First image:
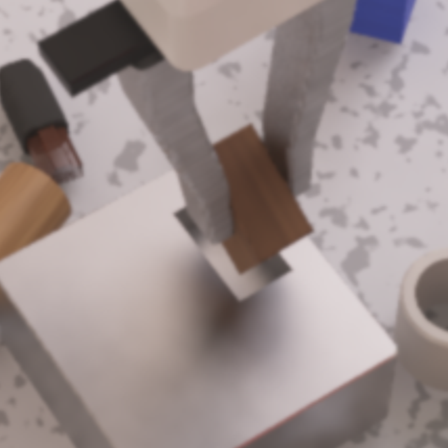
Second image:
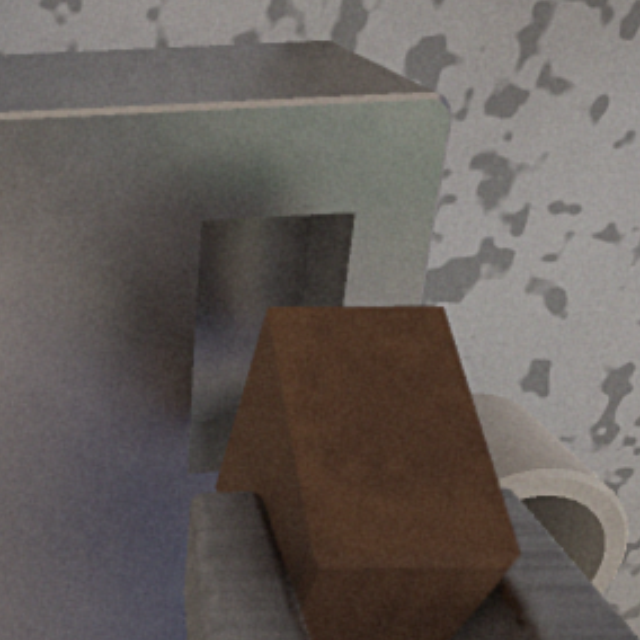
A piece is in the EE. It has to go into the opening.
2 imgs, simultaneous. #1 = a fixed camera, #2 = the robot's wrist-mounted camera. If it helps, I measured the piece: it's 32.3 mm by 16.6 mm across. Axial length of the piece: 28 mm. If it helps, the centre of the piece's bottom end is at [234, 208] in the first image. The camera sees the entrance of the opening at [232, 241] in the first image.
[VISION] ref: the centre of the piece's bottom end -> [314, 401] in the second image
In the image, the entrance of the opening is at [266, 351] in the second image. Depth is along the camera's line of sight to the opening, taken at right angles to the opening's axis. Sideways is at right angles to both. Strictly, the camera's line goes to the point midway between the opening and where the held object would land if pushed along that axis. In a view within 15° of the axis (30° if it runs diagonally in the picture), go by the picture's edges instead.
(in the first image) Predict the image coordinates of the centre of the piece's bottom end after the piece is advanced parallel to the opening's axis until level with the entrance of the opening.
[233, 237]

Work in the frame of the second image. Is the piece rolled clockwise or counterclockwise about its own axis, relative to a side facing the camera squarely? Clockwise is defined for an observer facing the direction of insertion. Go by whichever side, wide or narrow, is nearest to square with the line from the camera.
Clockwise

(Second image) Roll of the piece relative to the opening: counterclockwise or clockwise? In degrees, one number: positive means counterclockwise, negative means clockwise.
0

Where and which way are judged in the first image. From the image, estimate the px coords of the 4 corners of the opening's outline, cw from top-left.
[172, 213], [225, 184], [293, 270], [239, 300]

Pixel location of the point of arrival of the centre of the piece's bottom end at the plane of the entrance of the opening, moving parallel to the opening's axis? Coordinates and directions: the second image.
[275, 344]

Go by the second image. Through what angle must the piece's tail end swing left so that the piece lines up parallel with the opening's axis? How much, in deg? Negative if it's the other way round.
-18

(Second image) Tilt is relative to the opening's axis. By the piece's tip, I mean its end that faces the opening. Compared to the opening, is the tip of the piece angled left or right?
Right.

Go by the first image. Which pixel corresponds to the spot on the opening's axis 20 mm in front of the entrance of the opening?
[233, 200]

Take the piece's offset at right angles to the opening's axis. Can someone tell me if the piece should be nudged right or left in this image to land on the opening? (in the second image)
It should be nudged left.

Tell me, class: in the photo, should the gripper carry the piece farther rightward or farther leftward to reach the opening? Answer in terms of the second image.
It should carry it farther leftward.

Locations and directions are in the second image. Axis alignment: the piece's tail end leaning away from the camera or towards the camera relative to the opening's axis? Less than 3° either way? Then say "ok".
Away

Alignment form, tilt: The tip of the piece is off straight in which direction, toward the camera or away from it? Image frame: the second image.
The tip is off straight by 20° toward the camera.

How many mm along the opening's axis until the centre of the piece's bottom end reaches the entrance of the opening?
15 mm

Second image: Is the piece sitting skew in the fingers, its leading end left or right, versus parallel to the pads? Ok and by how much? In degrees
0°

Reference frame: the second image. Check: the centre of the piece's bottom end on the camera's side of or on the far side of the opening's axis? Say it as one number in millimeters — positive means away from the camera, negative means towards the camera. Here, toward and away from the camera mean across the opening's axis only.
0

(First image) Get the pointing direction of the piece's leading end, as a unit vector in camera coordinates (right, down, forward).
[-0.18, 0.25, 0.95]

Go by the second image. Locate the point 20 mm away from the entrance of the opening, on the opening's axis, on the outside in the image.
[321, 433]

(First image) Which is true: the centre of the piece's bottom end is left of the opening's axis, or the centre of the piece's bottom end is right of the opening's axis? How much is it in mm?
0 mm

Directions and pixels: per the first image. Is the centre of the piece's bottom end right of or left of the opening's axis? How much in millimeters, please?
0 mm
